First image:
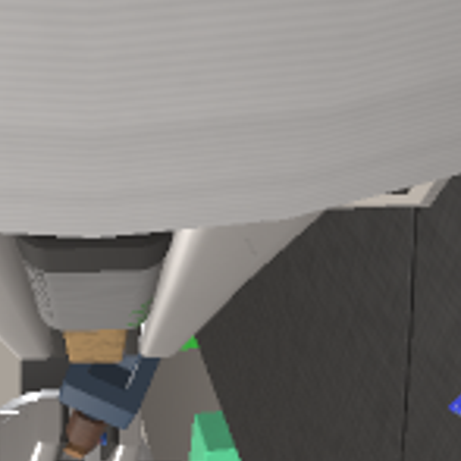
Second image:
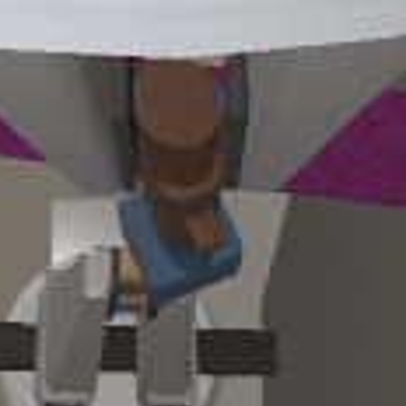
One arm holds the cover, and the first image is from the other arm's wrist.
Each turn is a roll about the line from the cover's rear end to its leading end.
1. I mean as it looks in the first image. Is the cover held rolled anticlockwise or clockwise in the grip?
Clockwise

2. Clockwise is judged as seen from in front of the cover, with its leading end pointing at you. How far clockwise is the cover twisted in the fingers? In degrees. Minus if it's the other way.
+23

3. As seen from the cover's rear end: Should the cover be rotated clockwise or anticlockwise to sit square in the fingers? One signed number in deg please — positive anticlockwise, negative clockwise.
-23
